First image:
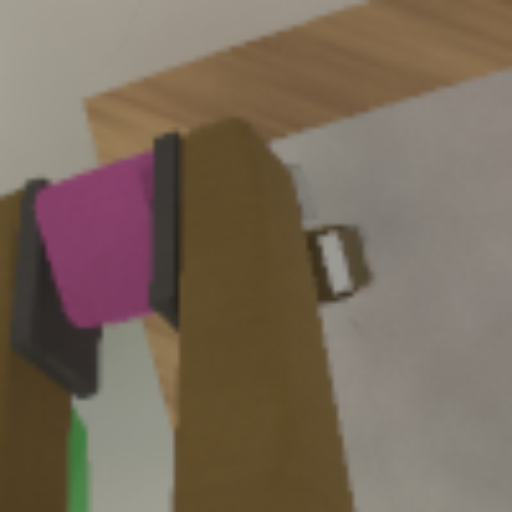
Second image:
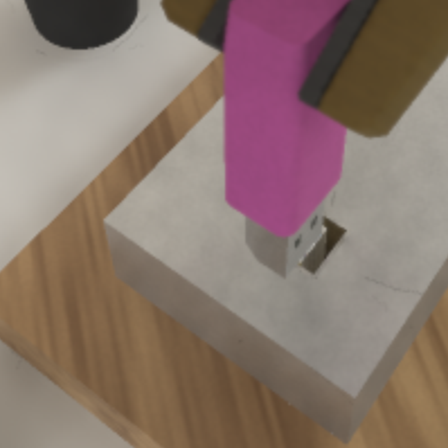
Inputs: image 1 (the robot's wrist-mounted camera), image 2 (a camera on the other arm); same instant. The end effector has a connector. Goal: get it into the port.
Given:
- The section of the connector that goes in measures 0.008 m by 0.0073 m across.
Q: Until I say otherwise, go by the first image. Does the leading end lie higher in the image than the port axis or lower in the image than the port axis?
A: Higher
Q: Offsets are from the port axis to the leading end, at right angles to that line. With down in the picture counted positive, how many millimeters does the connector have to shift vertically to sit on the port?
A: 7.3 mm
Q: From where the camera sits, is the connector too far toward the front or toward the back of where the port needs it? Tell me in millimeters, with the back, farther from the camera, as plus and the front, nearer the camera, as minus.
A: +1.6 mm
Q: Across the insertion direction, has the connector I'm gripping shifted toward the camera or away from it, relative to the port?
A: It has shifted away from the camera.
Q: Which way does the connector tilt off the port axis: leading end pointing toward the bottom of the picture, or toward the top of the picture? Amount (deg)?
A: 4 degrees up
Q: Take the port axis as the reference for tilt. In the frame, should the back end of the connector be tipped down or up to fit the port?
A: up
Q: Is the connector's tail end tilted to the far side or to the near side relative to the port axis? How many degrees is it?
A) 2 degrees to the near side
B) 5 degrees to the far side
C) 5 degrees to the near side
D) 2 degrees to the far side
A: A
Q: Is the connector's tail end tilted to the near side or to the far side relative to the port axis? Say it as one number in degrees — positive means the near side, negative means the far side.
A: 2
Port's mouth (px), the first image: (333,263)
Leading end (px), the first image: (278,200)
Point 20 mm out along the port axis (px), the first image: (268,275)
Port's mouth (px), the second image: (308,238)
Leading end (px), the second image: (280,242)
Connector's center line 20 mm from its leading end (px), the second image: (286,146)
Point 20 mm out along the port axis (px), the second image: (313,158)
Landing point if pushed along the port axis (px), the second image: (279,280)
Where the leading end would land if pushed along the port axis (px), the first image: (311,198)
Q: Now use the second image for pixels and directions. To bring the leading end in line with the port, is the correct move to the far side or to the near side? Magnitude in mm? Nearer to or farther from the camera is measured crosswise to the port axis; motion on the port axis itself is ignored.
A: 6.5 mm to the far side
